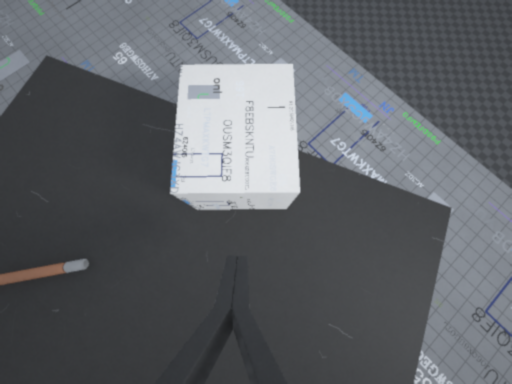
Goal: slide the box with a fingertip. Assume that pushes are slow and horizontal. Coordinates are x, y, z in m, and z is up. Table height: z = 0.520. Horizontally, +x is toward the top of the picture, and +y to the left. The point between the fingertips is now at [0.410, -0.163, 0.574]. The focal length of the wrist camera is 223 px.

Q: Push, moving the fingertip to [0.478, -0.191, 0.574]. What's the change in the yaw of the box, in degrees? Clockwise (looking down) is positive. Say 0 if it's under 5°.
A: -24

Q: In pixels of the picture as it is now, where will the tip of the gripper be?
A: [284, 151]

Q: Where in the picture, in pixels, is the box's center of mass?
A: [239, 145]

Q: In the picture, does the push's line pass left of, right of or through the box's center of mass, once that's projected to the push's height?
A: Right of it
